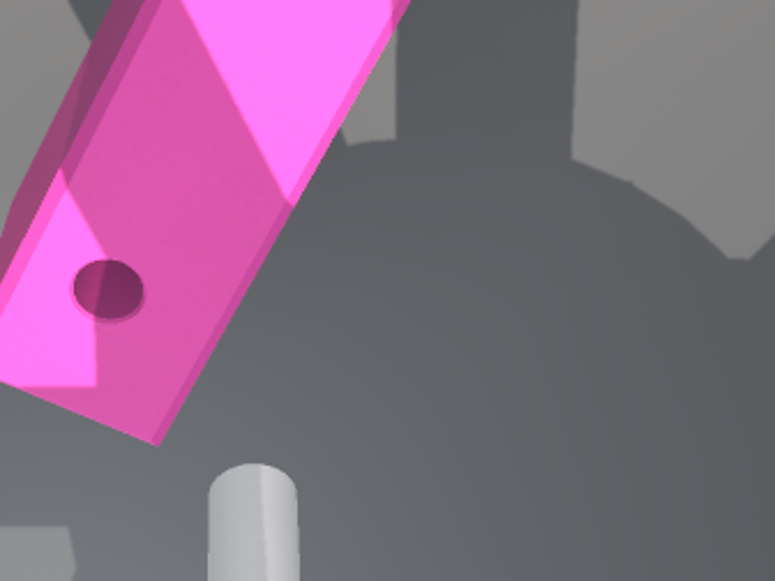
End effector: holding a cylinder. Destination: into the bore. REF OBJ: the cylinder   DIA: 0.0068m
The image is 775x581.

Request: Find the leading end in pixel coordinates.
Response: (252, 487)
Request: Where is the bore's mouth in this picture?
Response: (107, 291)
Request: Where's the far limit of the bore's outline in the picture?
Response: (104, 320)
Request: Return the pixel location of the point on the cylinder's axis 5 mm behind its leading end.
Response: (253, 542)
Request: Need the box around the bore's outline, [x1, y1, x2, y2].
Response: [72, 261, 143, 321]
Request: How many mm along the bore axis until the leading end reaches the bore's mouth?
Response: 42.2 mm
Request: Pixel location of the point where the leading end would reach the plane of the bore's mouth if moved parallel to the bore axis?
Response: (273, 183)
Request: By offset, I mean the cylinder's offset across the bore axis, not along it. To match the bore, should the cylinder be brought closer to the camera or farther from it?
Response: Farther
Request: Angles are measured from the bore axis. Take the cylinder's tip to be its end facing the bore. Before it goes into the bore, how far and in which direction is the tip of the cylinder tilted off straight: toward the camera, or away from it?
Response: 6° toward the camera
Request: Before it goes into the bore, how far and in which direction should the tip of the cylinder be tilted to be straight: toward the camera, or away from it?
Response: 6° away from the camera
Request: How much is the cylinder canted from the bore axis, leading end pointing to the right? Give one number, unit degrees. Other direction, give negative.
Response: -4
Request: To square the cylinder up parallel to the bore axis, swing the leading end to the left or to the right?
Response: right
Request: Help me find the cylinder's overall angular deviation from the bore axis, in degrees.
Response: 8°
